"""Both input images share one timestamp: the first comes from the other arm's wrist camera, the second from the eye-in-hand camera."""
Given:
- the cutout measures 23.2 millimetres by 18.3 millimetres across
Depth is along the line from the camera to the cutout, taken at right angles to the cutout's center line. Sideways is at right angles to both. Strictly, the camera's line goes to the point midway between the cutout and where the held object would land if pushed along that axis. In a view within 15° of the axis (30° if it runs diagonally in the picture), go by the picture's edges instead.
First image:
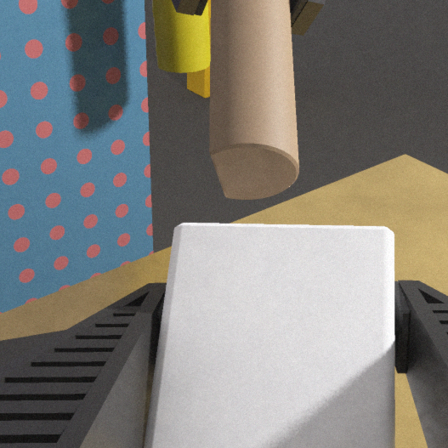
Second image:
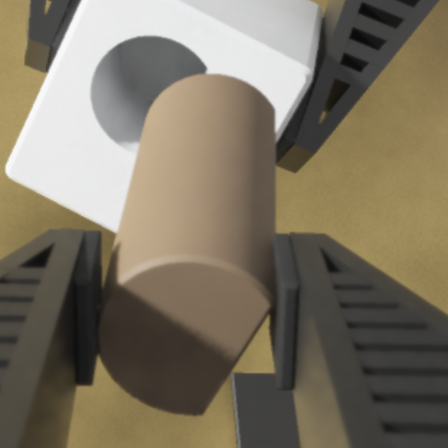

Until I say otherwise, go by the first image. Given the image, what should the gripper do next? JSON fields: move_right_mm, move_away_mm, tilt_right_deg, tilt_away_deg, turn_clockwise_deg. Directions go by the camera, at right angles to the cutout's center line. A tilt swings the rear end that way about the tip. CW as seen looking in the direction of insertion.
{"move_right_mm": 12.6, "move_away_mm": 3.8, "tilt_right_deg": 6, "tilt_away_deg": -2, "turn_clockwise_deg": -1}
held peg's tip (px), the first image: [247, 175]
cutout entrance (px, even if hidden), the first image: [299, 259]
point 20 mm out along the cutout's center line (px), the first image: [303, 177]
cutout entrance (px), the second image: [152, 97]
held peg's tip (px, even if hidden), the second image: [212, 137]
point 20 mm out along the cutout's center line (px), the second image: [131, 136]
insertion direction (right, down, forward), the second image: [0.18, -0.38, 0.91]
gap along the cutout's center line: 17.4 mm
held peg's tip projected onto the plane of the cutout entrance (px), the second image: [225, 103]
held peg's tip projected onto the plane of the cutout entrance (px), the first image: [240, 247]
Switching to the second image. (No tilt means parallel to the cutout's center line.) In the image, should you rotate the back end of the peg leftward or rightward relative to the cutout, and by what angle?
Leftward, 6°
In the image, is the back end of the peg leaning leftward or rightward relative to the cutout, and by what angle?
Rightward, 6°
